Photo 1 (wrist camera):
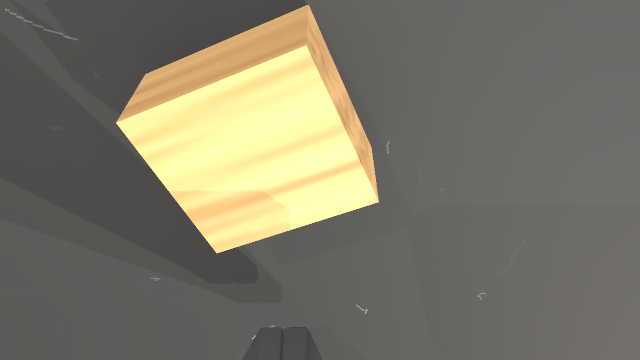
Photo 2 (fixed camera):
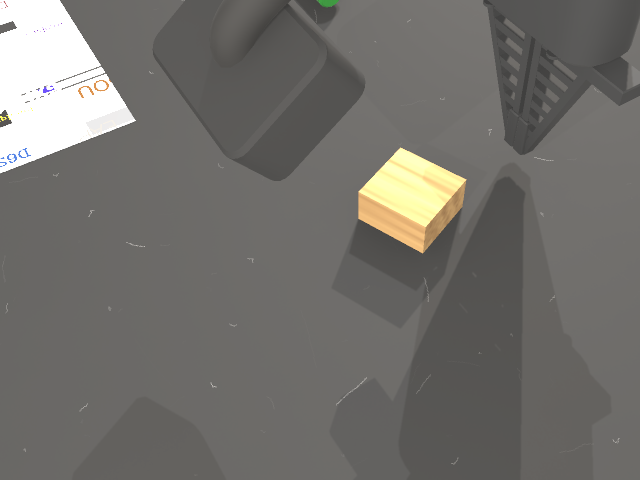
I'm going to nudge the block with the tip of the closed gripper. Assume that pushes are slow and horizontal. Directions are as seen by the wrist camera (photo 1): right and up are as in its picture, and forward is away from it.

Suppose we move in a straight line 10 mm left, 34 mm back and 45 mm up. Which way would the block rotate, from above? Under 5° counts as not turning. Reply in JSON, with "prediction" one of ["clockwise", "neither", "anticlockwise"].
{"prediction": "clockwise"}

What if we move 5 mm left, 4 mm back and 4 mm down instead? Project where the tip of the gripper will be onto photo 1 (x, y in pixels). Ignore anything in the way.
[258, 358]
